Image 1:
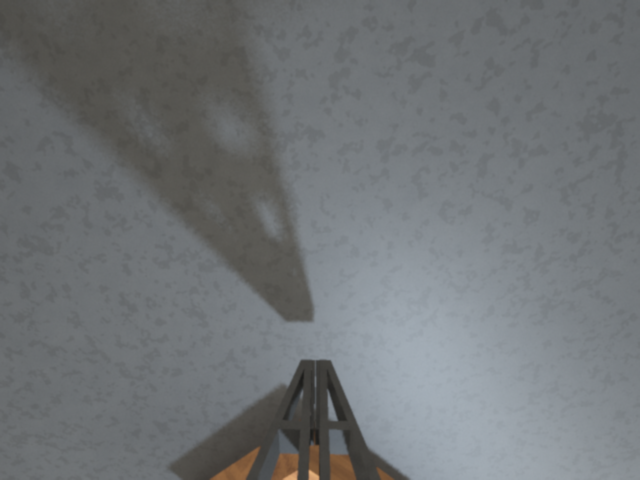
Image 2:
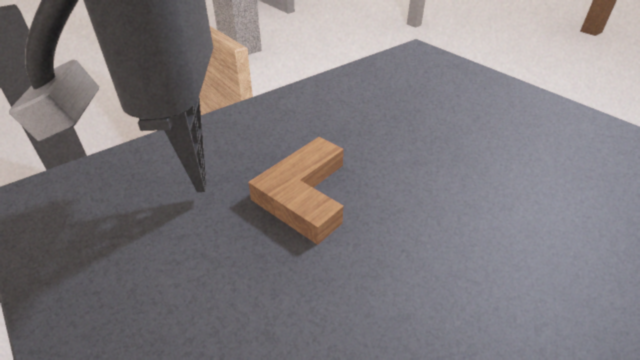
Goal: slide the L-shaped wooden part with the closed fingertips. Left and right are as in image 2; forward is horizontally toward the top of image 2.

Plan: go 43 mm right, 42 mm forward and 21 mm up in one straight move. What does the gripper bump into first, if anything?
Nothing
